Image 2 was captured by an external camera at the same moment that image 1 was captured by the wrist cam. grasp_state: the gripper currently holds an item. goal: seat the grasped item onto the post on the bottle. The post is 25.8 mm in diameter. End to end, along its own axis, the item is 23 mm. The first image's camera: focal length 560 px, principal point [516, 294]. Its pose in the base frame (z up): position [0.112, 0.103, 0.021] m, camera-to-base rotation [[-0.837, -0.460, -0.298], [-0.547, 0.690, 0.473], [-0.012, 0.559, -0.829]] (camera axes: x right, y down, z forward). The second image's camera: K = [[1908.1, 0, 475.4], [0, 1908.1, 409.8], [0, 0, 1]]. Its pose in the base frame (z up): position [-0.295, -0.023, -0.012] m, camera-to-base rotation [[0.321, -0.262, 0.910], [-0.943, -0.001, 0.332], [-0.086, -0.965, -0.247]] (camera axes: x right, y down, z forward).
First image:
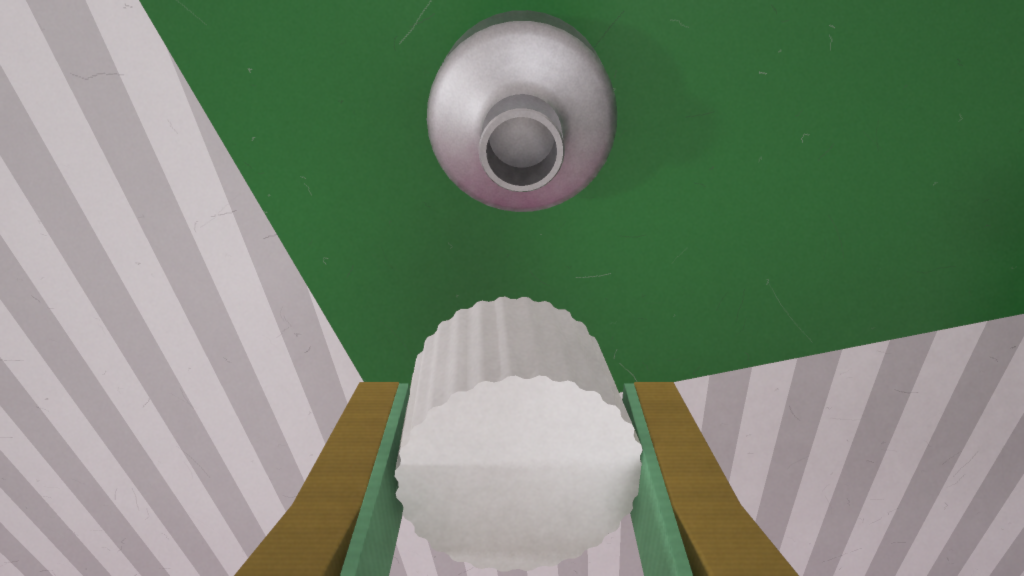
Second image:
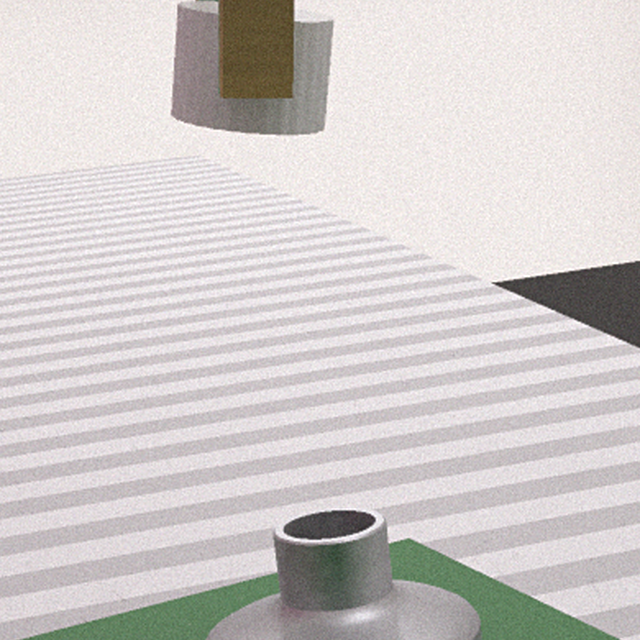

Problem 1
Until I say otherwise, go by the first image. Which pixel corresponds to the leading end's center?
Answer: [510, 384]

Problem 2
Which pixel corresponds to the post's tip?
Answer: [521, 152]

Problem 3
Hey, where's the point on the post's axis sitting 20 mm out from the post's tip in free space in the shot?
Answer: [521, 178]

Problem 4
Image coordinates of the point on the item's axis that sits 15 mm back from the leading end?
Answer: [516, 441]

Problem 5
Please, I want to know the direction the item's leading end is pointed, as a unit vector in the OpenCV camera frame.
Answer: [-0.07, -0.40, 0.91]

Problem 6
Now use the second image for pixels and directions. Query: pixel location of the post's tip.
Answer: [329, 524]

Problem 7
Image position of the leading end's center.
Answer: [248, 121]

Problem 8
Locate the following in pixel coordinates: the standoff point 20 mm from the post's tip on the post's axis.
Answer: [320, 439]

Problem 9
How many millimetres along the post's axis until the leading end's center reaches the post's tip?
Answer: 91.8 mm

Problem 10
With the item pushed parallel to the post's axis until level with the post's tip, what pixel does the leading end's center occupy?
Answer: [294, 528]

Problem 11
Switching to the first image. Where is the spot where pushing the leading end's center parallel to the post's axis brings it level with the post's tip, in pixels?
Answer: [516, 177]

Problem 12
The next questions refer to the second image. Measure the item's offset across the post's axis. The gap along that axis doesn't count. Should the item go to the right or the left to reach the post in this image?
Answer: The right

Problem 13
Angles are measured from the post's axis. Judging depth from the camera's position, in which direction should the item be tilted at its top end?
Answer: Away from the camera's position

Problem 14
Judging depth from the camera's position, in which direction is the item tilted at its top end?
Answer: Toward the camera's position

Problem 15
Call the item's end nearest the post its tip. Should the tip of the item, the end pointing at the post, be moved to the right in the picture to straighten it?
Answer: Yes

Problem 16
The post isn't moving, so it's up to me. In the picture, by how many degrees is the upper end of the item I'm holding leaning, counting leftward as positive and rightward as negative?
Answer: -10.7°
